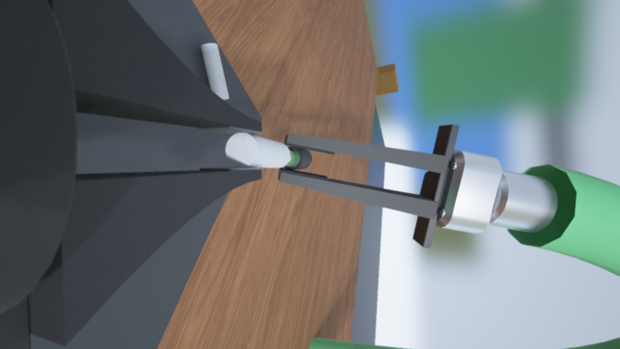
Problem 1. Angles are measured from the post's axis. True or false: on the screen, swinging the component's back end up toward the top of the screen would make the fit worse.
True
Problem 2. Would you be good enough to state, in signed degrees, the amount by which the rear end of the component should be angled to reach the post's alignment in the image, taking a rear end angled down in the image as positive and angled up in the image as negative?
+1.6°
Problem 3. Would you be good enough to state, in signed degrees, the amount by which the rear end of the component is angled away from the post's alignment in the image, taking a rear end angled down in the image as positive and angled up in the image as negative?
-1.6°
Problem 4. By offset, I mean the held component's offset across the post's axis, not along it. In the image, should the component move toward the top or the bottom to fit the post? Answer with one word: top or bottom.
bottom
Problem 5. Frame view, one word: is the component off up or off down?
up
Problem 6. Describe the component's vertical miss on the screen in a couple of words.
Too far up
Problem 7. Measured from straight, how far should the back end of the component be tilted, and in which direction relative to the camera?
2.6°, away from the camera
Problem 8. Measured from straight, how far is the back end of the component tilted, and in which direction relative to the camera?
2.6°, toward the camera
